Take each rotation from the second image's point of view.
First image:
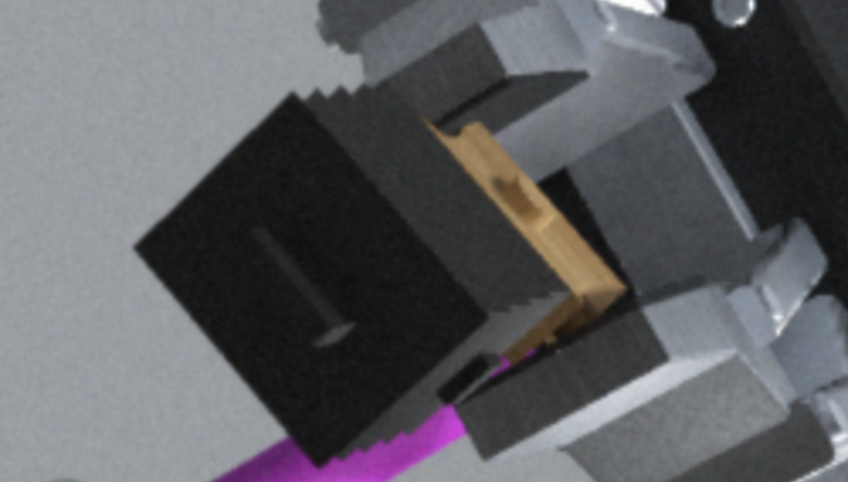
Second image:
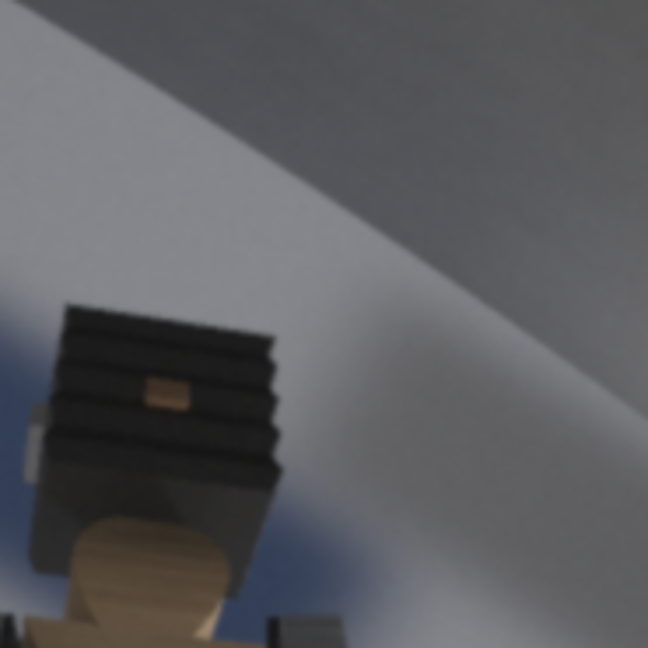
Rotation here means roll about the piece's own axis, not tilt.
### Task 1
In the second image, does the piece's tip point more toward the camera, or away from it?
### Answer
Away
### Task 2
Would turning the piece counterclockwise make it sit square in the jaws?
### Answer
Yes
